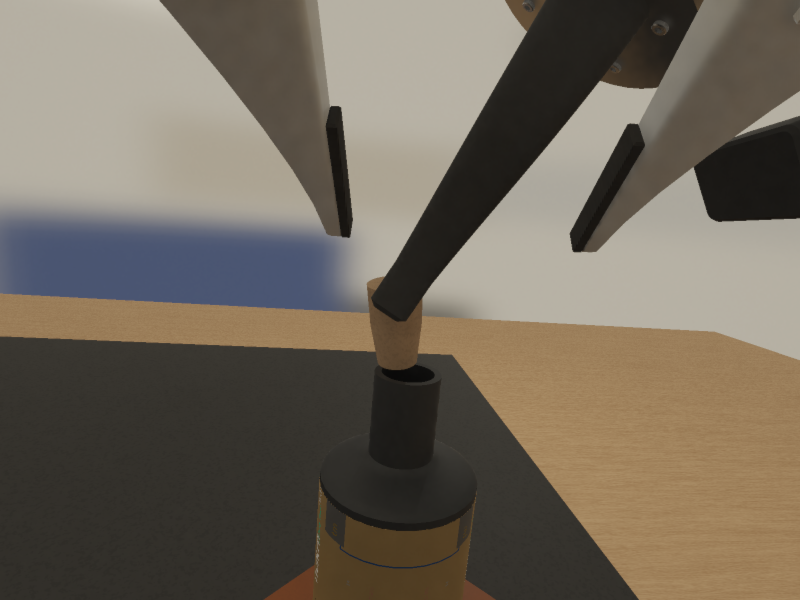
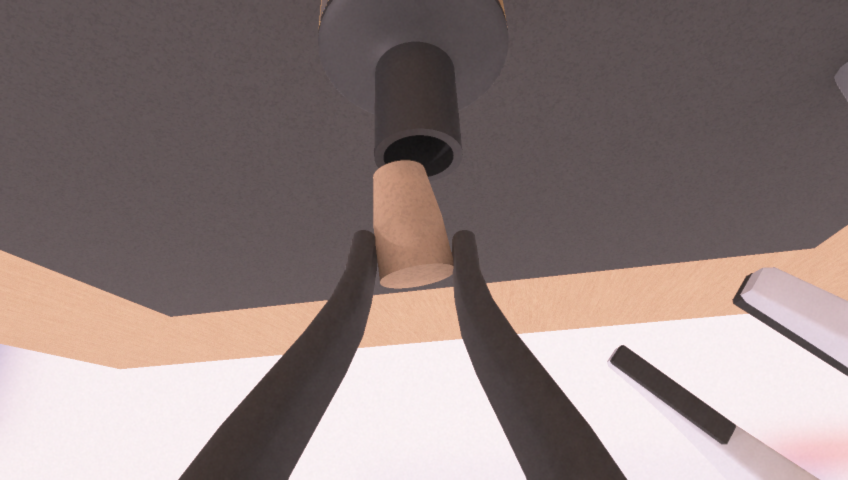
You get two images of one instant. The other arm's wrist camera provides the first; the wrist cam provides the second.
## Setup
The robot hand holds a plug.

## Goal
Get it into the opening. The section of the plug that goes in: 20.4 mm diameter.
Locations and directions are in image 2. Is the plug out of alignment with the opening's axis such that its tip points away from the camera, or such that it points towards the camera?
towards
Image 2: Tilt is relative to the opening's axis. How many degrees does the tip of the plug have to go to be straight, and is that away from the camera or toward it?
6°, away from the camera
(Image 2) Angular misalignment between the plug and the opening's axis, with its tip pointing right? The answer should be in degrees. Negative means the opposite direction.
-8
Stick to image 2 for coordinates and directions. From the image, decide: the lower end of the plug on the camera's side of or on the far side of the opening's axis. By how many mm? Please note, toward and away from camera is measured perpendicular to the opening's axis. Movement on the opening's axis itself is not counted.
5 mm to the far side
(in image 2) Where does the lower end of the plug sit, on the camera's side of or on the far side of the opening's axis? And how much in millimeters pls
5 mm to the far side
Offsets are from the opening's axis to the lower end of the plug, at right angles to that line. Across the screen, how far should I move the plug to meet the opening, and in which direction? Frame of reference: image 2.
6 mm to the right
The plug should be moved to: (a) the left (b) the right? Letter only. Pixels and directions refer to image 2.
b
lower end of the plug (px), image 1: (397, 360)
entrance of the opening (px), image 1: (408, 372)
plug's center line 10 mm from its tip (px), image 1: (396, 338)
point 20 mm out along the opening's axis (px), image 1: (412, 323)
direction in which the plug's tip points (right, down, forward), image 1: [0.03, 0.95, 0.32]
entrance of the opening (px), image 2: (418, 158)
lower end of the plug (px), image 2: (399, 174)
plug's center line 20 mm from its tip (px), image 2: (410, 234)
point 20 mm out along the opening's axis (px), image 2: (421, 216)
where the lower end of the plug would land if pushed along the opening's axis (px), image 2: (399, 168)
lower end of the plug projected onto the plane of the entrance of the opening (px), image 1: (396, 366)
